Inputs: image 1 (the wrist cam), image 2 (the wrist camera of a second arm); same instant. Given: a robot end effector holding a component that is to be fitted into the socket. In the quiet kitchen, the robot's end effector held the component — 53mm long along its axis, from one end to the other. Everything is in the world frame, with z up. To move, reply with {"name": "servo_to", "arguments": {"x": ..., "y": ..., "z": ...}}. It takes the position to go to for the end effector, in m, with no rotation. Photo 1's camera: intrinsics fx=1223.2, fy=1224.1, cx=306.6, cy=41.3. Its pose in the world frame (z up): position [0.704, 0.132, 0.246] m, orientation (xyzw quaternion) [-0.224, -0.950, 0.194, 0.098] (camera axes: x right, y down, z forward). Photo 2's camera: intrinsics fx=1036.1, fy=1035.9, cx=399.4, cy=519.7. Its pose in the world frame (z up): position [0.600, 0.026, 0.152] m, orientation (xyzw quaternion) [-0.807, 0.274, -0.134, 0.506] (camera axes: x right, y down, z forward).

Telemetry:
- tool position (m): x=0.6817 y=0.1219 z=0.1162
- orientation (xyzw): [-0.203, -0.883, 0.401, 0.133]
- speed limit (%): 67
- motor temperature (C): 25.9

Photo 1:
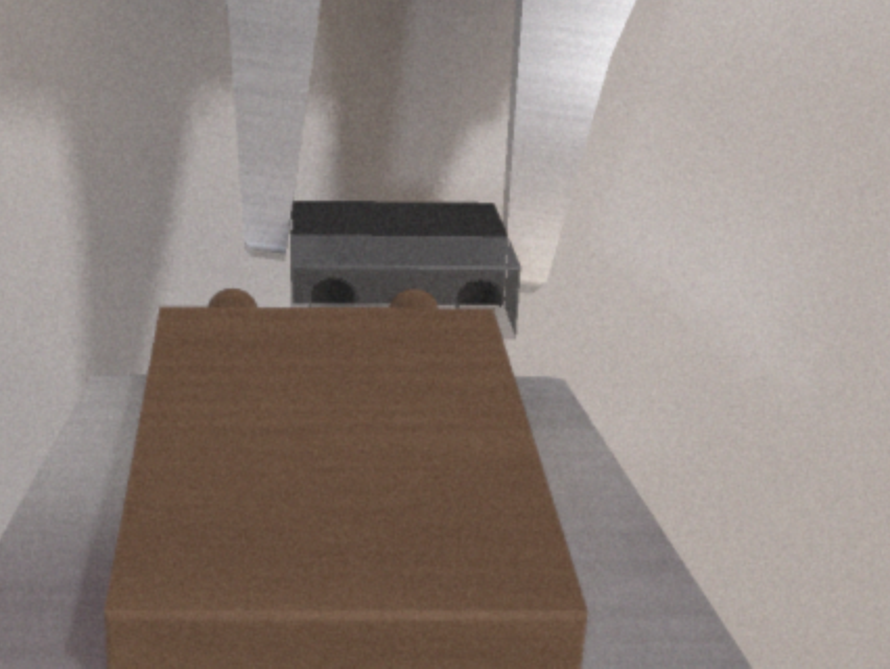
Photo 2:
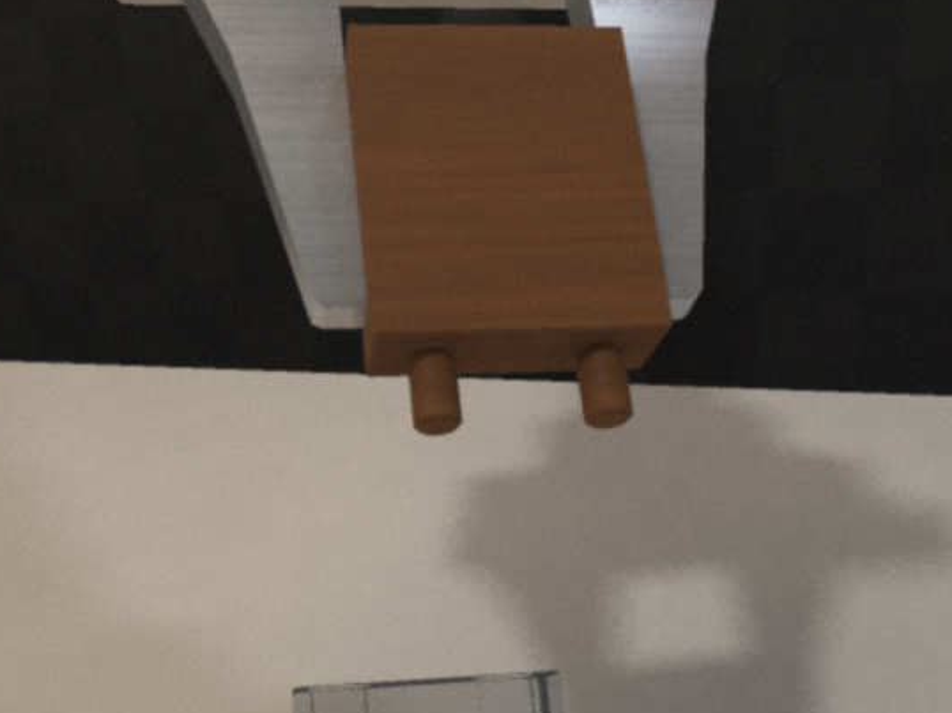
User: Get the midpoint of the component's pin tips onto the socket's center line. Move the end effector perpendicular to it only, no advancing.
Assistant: {"name": "servo_to", "arguments": {"x": 0.6749, "y": 0.1375, "z": 0.1084}}
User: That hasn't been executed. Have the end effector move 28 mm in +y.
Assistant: {"name": "servo_to", "arguments": {"x": 0.6817, "y": 0.1499, "z": 0.1162}}
